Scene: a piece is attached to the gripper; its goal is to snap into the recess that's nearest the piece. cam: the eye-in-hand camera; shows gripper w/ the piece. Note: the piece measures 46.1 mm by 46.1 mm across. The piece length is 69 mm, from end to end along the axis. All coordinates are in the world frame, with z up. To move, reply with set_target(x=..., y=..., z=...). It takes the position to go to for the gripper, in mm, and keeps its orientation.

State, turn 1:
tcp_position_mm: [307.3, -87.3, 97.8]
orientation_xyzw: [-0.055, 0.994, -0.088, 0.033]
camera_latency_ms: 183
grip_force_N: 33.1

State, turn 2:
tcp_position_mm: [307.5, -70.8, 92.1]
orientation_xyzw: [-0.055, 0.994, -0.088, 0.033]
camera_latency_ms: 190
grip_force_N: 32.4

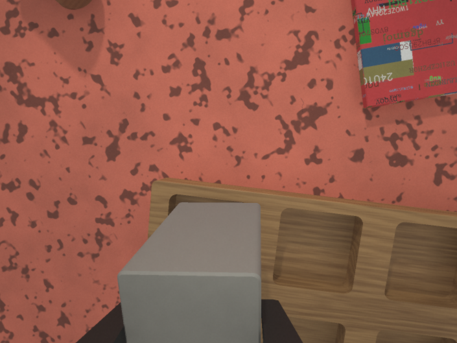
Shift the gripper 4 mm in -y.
set_target(x=307.5, y=-74.8, z=92.1)
